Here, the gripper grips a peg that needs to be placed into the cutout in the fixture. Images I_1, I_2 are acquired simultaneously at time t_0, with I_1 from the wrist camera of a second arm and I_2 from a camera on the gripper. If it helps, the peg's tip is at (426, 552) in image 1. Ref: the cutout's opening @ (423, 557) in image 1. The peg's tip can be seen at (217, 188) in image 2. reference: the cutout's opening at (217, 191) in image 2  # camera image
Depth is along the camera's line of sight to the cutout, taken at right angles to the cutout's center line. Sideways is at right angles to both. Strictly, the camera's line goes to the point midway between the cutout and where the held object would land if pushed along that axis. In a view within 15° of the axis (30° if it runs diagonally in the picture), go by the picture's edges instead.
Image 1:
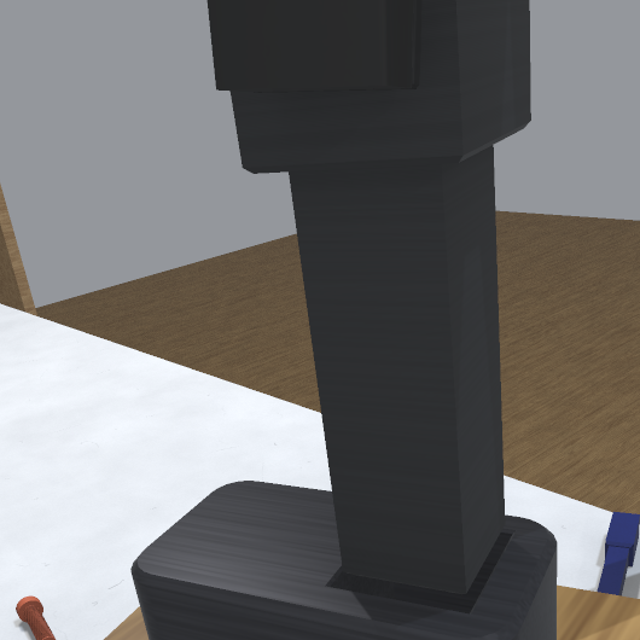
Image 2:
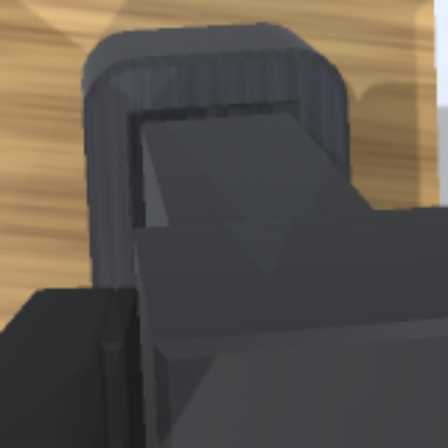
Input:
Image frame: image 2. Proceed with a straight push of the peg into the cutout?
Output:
Yes. It's lined up and straight, so push it straight in.
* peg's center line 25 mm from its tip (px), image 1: (416, 431)
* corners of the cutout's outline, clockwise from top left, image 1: (386, 513), (512, 531), (469, 611), (329, 584)
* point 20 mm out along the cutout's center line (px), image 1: (415, 462)
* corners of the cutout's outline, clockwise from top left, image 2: (129, 114), (296, 103), (302, 266), (137, 279)
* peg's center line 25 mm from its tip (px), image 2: (239, 235)
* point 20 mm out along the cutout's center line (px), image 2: (232, 227)
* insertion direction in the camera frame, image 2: [-0.10, -0.10, 0.99]
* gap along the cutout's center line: 1 mm
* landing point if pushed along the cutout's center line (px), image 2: (217, 186)
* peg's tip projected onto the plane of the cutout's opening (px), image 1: (427, 558)
